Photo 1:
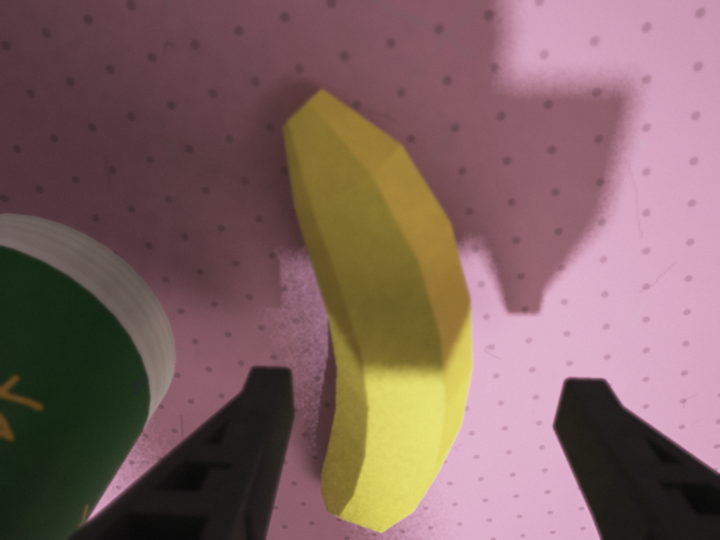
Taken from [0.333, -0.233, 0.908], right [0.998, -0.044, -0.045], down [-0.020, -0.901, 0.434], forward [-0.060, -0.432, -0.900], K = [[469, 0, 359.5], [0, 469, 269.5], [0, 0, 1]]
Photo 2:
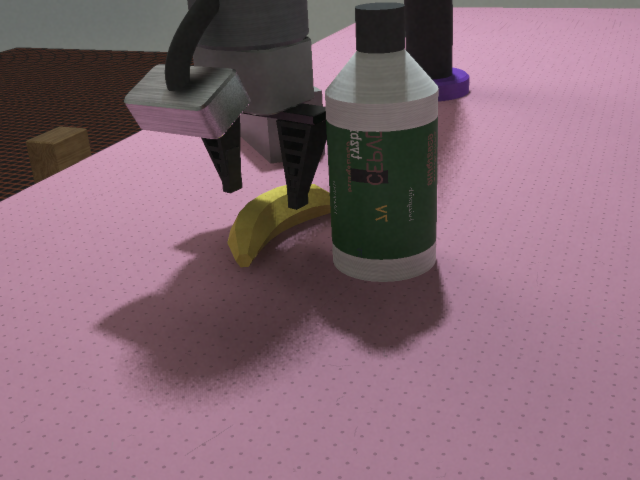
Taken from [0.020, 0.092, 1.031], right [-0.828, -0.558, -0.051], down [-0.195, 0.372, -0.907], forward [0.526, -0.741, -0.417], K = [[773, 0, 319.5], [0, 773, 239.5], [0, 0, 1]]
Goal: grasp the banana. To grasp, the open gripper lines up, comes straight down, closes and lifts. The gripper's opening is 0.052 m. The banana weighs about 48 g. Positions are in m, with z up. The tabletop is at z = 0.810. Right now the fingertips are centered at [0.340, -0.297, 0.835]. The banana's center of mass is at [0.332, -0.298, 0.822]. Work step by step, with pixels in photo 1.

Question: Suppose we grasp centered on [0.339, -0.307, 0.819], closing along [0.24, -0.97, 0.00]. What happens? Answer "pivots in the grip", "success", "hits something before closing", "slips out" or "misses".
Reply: Open fingertips: [386, 292] and [437, 461]
Their height above the table: 0.009 m
Way in: a finger hits the banana at [369, 337].
Answer: hits something before closing
